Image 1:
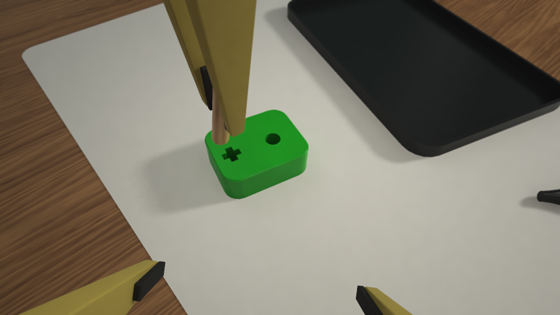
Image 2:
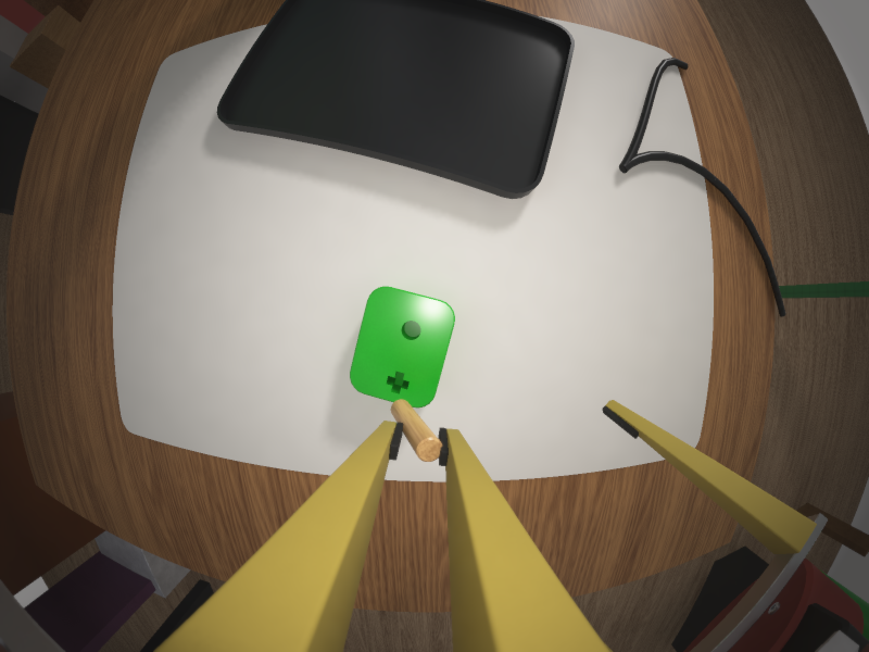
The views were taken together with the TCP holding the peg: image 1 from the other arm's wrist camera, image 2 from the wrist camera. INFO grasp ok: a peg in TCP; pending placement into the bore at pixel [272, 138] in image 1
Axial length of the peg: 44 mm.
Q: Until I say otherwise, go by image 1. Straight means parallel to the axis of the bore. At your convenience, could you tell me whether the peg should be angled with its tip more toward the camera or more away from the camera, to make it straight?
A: Toward
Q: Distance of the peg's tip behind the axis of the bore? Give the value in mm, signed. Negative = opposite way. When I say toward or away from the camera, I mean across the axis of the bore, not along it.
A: -15.5
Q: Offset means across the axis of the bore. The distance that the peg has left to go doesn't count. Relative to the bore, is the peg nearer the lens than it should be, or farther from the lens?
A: Nearer
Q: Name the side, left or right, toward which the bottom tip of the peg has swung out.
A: left
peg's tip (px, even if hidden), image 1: [220, 138]
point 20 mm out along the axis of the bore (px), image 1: [272, 113]
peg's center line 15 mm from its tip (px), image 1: [221, 122]
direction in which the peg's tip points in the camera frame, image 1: [-0.19, 0.41, 0.89]
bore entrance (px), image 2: [411, 330]
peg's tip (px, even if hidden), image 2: [400, 408]
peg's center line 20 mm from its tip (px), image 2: [411, 424]
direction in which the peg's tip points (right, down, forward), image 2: [-0.32, -0.03, 0.95]
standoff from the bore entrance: 20.7 mm
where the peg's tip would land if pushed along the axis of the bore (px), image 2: [404, 396]
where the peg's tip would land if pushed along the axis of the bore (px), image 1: [225, 163]
